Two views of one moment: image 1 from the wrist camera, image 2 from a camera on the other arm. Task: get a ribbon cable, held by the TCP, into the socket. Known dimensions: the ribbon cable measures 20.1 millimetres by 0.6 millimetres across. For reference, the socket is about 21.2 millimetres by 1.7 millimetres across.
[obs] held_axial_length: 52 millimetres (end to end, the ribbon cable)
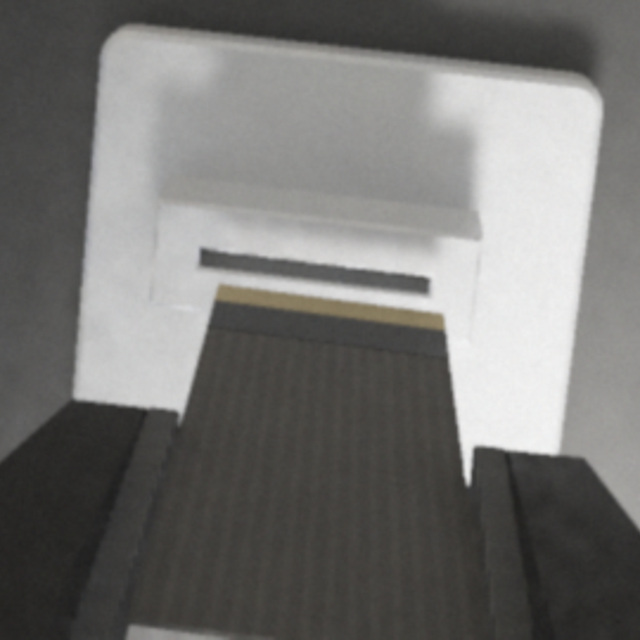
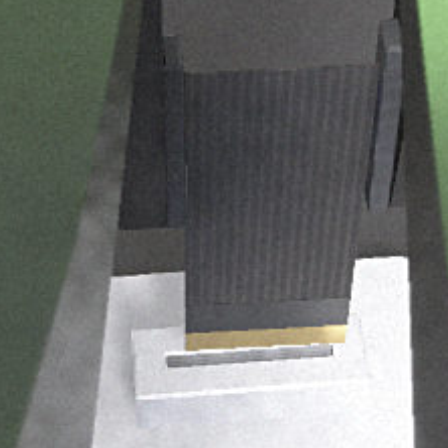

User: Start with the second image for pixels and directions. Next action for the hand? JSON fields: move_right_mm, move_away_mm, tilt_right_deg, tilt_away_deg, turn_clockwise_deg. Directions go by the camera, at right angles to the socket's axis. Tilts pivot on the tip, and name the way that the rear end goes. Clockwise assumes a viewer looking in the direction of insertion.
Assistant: {"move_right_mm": -1.9, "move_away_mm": 0.8, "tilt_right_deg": -1, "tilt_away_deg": -1, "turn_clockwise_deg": -1}

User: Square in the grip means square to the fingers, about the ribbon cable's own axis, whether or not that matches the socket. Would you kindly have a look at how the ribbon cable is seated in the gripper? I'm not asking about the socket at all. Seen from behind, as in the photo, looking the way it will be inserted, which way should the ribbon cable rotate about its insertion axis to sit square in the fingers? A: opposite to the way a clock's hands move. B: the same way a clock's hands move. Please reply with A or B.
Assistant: A

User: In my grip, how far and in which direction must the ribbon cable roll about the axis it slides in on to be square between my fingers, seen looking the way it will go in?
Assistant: 2° counterclockwise

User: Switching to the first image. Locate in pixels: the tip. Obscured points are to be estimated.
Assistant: (330, 301)

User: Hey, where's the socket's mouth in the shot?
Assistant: (313, 272)

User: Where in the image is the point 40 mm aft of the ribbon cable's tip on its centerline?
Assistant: (315, 533)

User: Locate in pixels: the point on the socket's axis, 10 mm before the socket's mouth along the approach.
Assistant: (308, 314)

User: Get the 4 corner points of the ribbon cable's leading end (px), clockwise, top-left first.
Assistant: (220, 283), (441, 312), (440, 319), (220, 290)

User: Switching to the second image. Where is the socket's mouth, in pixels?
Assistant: (249, 354)

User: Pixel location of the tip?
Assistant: (265, 344)

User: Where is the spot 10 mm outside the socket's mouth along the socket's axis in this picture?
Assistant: (251, 311)

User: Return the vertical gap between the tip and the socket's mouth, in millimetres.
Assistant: 3.7 mm

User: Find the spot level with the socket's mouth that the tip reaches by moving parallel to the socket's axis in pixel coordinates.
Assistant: (264, 360)

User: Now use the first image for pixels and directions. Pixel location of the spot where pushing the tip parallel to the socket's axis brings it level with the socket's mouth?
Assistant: (332, 285)
